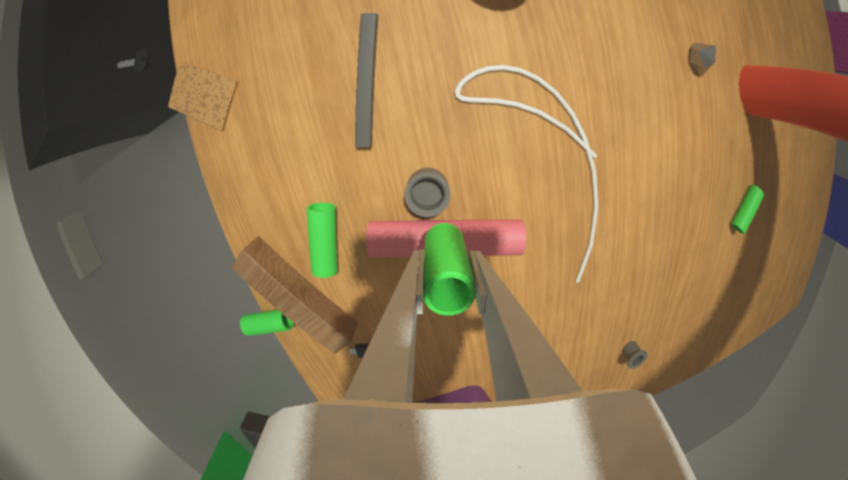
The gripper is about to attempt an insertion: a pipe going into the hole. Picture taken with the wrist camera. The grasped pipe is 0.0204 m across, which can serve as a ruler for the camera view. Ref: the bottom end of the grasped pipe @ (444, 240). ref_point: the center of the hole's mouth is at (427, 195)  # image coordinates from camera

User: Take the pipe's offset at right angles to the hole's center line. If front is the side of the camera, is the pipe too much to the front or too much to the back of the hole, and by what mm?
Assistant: Too much to the back, 15.6 mm.

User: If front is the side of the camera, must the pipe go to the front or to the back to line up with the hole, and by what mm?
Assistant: To the front, 15.6 mm.

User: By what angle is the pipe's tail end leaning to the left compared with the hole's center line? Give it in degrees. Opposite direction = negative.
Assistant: 0

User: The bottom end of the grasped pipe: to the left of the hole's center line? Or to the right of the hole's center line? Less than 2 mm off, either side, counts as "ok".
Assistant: Right

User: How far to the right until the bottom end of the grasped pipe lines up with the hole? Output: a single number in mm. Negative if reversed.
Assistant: -8.3

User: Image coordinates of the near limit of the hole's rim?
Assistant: (426, 178)

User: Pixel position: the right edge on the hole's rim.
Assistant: (444, 194)

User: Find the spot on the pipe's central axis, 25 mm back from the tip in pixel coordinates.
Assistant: (446, 263)

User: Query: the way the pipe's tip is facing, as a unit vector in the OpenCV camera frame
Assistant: [0.02, -0.41, 0.91]

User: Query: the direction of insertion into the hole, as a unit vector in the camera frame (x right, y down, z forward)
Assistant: [0.02, -0.41, 0.91]

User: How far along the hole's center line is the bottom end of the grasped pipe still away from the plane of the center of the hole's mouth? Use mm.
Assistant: 34.8 mm

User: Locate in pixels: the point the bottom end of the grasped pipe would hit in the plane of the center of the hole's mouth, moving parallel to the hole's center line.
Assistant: (441, 218)

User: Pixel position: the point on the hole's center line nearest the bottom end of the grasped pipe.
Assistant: (427, 213)
